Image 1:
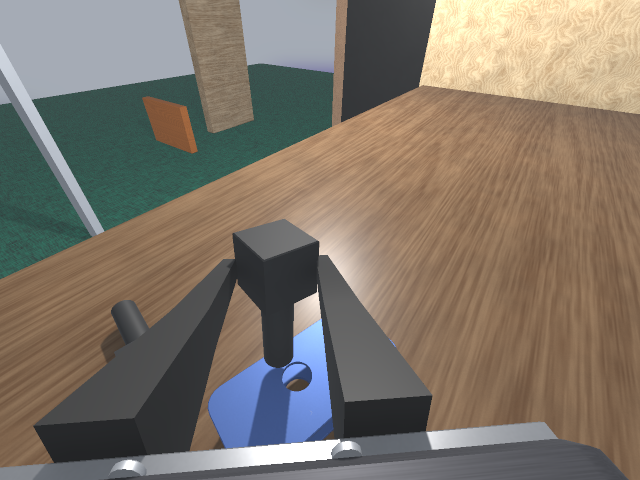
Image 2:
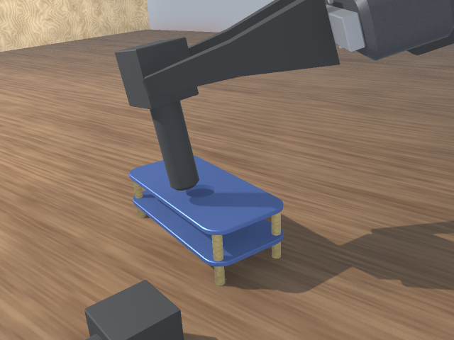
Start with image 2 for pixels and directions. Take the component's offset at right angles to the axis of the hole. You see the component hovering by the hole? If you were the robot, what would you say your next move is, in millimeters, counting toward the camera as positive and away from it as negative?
-8.7 mm

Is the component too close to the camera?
Yes.

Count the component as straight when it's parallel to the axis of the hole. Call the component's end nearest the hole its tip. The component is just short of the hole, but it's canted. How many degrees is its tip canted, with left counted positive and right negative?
-9°

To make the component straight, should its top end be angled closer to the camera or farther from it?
It should be angled closer to the camera.

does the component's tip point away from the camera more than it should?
no

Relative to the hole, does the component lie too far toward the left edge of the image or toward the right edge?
It lies too far toward the left edge.

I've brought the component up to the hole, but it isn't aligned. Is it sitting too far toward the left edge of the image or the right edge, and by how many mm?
The left edge, 7.6 mm

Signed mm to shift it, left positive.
-7.6 mm
